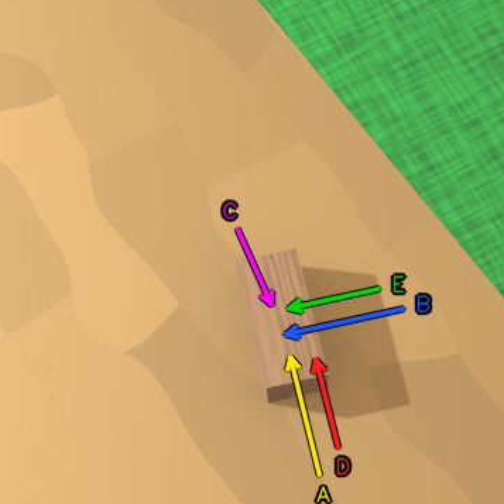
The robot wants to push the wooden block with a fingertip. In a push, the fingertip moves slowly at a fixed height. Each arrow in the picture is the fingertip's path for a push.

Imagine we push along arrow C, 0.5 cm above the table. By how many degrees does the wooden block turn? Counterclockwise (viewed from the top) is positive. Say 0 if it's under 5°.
0
